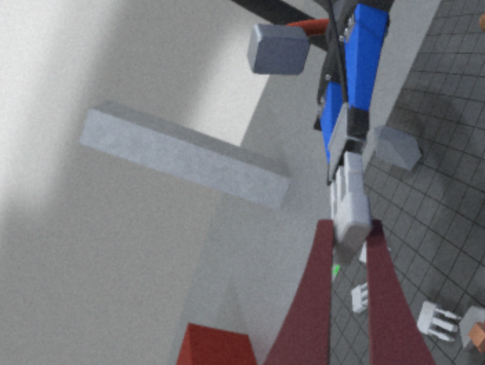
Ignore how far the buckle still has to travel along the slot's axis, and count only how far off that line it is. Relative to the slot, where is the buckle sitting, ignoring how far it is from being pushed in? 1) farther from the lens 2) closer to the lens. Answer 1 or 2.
2

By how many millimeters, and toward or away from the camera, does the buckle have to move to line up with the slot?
3 mm away from the camera.

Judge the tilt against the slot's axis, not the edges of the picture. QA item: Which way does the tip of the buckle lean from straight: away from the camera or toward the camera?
The tip leans 6° toward the camera.

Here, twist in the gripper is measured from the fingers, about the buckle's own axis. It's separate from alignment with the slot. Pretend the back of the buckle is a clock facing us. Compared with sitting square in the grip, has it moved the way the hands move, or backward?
It has moved the way the hands move, 19°.

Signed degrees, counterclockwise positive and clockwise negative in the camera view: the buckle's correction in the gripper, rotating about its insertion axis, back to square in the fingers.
19°

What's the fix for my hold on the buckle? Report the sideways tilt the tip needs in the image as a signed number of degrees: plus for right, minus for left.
2°

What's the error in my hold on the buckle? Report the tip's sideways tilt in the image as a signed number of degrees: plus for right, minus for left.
-2°
